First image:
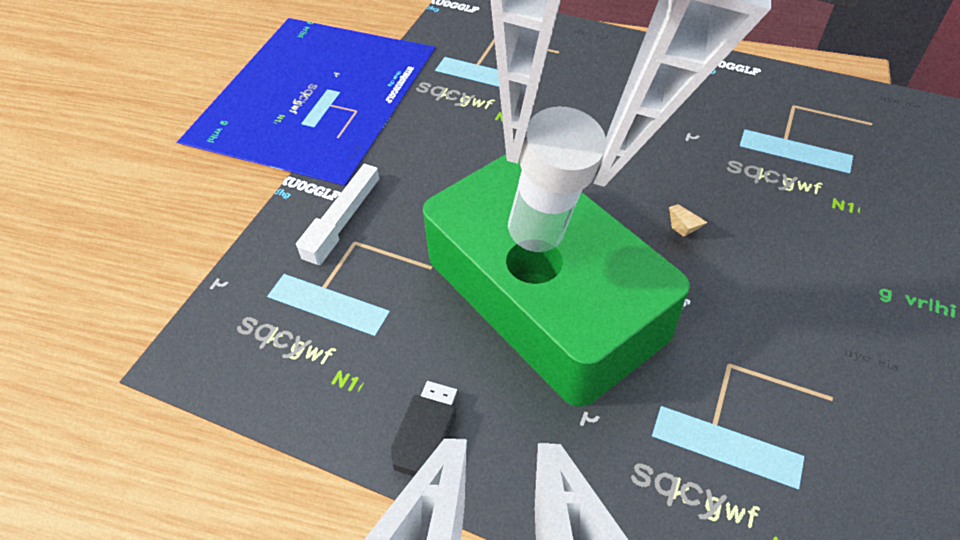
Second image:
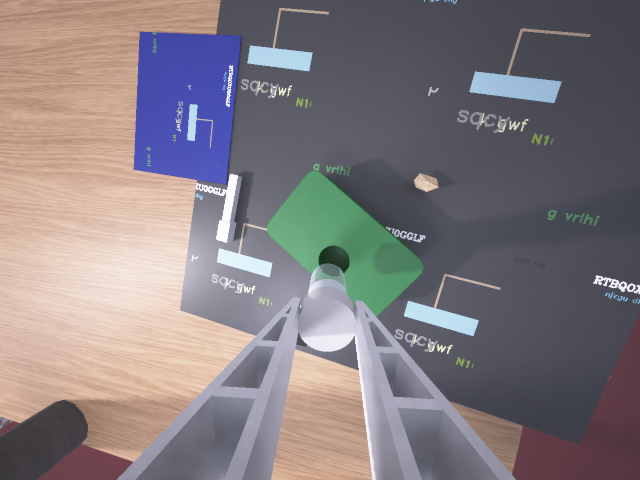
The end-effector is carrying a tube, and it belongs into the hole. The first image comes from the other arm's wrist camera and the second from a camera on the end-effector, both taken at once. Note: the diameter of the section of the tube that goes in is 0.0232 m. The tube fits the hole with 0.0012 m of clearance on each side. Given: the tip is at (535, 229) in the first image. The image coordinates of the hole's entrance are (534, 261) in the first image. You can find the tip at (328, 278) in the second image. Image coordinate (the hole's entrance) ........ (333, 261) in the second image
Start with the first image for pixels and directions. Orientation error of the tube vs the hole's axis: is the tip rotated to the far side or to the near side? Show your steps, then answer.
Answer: Tip at (535, 229)
50 mm back along its center line: (561, 151)
If it were straight, that would be at (540, 136)
The difference has a component of 12.1 px to the near side
At about 1.92 px/mm, that's 12.1 / 1.92 = 6.3 mm
Its tail end leans asin(6.3 / 50) = 7° that way, so its tip points to the far side
So: far side

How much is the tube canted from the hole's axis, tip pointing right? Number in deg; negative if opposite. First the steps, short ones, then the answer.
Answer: Tip at (535, 229)
50 mm back along its center line: (561, 151)
If it were straight, that would be at (540, 136)
The difference has a component of 21.5 px right
At about 2.83 px/mm, that's 21.5 / 2.83 = 7.6 mm
Its tail end leans asin(7.6 / 50) = 9° that way, so its tip points left
So: -9

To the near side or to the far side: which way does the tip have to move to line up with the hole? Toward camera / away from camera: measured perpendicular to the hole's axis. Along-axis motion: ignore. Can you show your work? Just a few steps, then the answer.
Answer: The first image: tip at (535, 229), hole at (534, 261)
The second image: tip at (328, 278), hole at (333, 261)
Let g be the gap along the axis, d the offset away from the first image's camera, and s the offset to the right in the first image
s ≈ -0.2 mm
In the first image it looks 13.2 mm out along the axis: 0.63 g + 0.78 d = 13.2
In the second image it looks 12.3 mm out along the axis: 0.25 g - 0.73 d - 0.64 s = 12.3
Solving: g = 29.2 mm, d = -6.7 mm
So: far side

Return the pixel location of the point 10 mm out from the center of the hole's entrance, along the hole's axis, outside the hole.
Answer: (535, 246)

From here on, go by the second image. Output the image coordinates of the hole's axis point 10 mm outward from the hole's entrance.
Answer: (331, 263)

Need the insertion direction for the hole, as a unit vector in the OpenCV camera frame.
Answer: [0.21, -0.12, 0.97]

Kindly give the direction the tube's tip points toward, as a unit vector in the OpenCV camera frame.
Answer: [0.04, -0.23, 0.97]

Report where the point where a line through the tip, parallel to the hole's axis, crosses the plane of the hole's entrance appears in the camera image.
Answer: (334, 269)

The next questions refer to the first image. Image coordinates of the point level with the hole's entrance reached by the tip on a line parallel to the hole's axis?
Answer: (533, 272)

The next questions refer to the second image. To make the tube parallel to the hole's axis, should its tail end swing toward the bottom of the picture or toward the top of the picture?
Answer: up

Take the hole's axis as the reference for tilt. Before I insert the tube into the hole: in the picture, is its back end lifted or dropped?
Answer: Dropped
